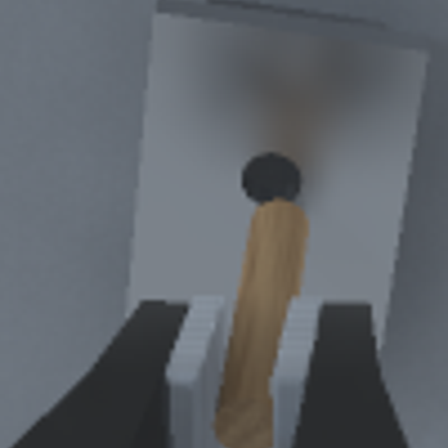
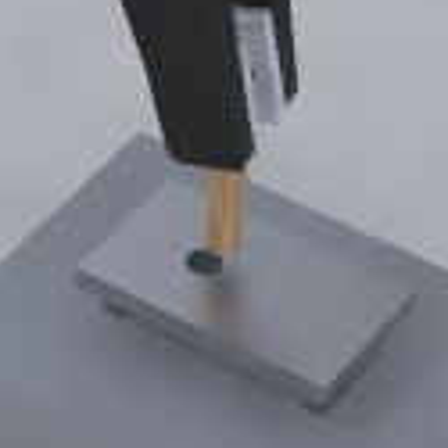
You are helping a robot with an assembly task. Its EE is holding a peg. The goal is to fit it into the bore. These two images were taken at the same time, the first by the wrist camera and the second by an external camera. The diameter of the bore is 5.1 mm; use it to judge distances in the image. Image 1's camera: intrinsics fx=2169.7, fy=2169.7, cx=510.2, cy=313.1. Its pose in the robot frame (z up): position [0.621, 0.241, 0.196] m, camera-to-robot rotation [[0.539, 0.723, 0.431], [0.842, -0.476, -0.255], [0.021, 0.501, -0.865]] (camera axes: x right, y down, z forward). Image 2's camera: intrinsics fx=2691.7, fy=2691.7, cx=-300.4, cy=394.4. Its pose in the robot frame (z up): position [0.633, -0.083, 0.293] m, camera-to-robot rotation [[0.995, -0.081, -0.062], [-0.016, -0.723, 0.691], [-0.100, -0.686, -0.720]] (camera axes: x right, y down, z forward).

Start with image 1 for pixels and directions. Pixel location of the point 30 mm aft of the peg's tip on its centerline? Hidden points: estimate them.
[247, 426]
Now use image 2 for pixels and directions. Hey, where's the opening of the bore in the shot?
[204, 261]
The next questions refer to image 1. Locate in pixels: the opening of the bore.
[271, 180]
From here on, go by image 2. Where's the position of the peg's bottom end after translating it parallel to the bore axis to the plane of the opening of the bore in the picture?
[222, 263]
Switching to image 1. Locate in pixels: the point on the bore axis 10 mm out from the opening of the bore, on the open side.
[261, 236]
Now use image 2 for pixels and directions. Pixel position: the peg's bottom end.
[223, 243]
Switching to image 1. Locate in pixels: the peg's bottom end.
[279, 225]
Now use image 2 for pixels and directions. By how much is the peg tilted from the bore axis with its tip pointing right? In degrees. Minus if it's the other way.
0
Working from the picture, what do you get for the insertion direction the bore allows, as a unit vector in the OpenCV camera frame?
[0.10, 0.69, 0.72]
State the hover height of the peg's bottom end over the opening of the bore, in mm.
3.6 mm
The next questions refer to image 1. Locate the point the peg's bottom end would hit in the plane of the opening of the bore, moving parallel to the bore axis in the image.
[282, 205]
